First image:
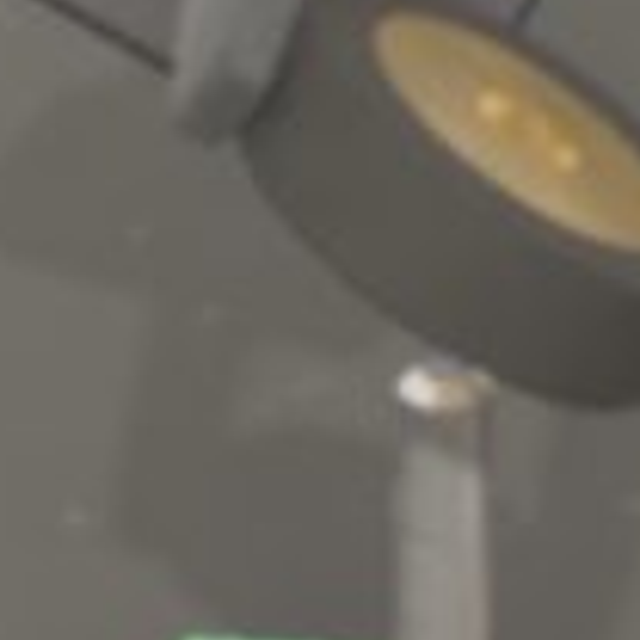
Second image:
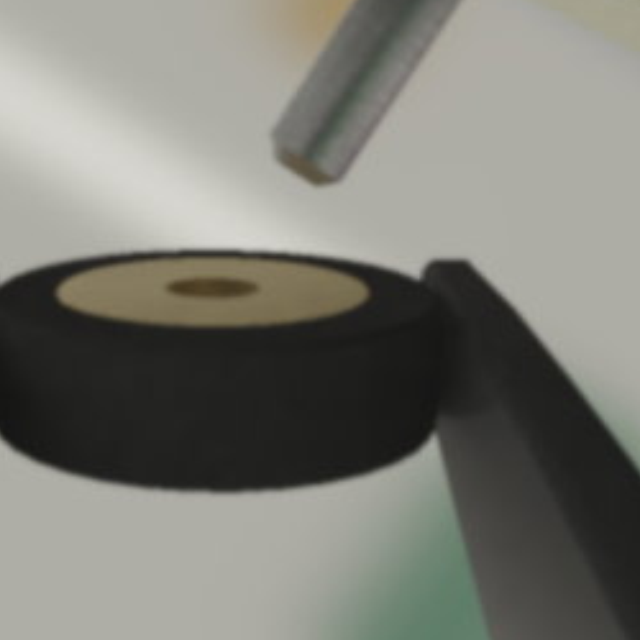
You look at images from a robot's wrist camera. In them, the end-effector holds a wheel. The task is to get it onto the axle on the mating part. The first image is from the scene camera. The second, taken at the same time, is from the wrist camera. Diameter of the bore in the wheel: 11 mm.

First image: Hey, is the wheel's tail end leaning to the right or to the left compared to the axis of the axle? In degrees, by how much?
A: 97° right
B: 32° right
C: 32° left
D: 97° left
B
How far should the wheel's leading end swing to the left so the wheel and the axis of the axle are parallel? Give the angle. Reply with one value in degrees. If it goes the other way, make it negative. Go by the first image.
-32
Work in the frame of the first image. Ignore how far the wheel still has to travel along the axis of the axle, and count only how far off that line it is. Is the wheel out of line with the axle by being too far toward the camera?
Yes
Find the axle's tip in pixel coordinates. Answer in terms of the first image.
[445, 370]
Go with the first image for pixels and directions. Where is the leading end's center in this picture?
[447, 245]
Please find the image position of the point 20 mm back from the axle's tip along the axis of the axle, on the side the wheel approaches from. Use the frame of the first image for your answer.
[447, 189]
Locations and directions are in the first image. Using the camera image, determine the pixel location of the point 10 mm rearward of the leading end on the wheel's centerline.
[503, 166]
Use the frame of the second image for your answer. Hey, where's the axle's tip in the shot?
[294, 173]
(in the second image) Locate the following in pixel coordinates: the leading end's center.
[212, 287]
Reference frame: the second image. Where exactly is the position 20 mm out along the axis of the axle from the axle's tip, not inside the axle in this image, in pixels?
[195, 325]
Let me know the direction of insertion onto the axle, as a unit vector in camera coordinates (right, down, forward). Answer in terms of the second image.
[0.53, -0.83, -0.19]
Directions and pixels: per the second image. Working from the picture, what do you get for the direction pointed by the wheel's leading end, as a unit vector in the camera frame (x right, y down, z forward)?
[-0.01, -0.97, -0.23]
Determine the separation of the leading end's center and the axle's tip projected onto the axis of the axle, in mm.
16.0 mm
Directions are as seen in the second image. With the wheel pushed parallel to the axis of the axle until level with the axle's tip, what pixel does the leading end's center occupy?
[289, 168]
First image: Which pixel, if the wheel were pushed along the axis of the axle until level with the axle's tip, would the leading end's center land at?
[446, 389]
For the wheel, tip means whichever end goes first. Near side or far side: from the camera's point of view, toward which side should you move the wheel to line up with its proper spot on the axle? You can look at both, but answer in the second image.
Near side
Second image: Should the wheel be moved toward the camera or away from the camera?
toward the camera
